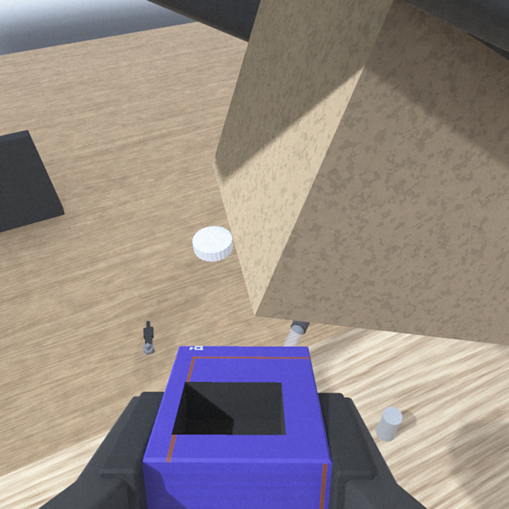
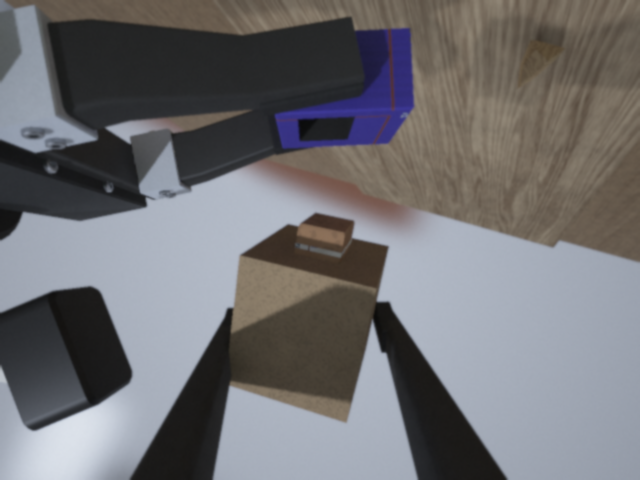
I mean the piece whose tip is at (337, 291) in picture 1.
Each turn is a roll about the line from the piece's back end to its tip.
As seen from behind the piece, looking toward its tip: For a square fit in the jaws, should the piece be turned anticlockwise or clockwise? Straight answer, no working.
Clockwise
